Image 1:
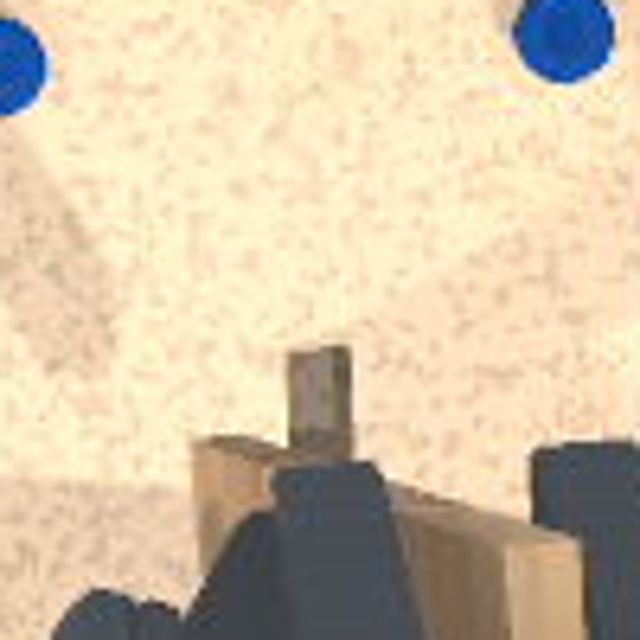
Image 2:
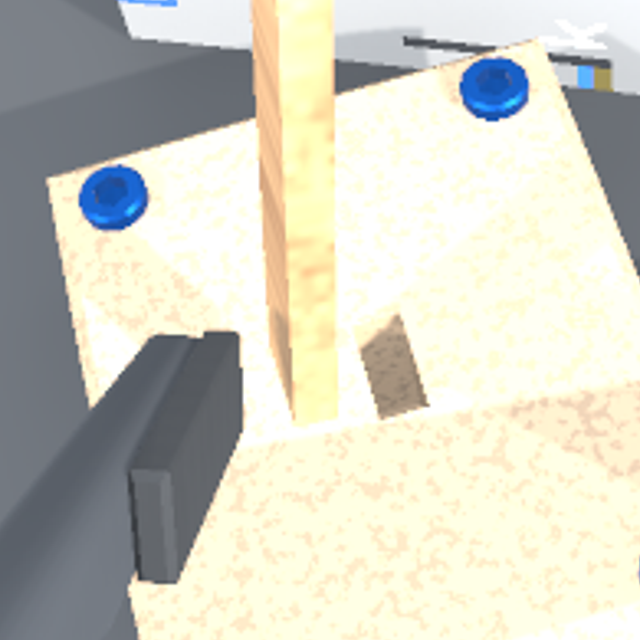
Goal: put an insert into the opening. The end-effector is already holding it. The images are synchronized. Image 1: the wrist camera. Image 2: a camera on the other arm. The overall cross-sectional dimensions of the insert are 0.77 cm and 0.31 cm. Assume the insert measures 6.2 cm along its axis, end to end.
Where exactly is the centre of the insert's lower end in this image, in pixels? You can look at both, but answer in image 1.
[220, 503]
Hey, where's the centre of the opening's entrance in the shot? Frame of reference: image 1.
[320, 417]
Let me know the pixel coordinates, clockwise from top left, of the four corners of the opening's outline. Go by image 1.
[284, 349], [350, 345], [356, 485], [291, 489]
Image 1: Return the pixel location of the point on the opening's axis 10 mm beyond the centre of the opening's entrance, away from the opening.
[334, 458]
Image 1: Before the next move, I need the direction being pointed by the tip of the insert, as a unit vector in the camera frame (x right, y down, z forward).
[-0.17, -0.04, 0.99]
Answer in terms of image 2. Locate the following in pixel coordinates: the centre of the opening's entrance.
[390, 365]
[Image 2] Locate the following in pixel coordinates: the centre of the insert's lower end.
[303, 381]
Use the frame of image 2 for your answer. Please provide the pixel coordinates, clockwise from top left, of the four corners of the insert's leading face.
[269, 345], [310, 336], [338, 418], [295, 427]
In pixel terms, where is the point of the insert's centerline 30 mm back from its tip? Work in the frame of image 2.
[291, 52]
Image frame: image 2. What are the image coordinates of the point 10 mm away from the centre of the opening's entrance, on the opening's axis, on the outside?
[372, 297]
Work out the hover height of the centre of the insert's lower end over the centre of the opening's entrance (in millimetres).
7 mm
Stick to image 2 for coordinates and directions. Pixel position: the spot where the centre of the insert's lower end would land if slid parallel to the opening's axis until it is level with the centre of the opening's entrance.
[318, 424]
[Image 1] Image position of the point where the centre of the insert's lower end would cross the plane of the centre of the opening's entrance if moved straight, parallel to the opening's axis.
[214, 474]
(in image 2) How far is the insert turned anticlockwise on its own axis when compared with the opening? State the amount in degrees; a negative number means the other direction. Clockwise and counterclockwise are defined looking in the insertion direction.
1.7
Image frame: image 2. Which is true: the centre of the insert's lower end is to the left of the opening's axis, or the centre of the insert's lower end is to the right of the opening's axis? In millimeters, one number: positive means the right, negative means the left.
-6
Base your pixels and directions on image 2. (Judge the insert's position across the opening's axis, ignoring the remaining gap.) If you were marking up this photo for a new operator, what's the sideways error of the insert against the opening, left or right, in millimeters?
Left, 6 mm
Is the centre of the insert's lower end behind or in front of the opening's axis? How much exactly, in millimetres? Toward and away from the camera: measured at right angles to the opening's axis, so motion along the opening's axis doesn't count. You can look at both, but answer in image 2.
In front, 3 mm
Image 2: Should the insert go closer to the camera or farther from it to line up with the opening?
Farther
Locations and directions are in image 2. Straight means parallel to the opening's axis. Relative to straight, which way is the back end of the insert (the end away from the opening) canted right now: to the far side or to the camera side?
Far side
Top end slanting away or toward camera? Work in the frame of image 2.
away
